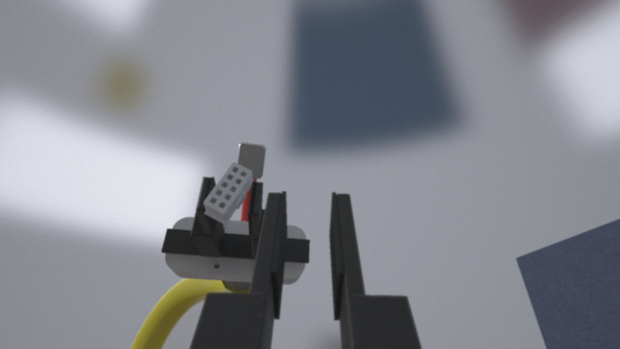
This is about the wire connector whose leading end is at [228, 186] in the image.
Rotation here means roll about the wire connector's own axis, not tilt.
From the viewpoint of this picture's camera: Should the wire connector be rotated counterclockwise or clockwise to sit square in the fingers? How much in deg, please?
24° counterclockwise
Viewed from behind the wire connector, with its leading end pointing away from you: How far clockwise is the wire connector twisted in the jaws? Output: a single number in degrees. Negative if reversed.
-24
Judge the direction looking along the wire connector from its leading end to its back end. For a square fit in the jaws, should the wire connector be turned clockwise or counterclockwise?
Counterclockwise
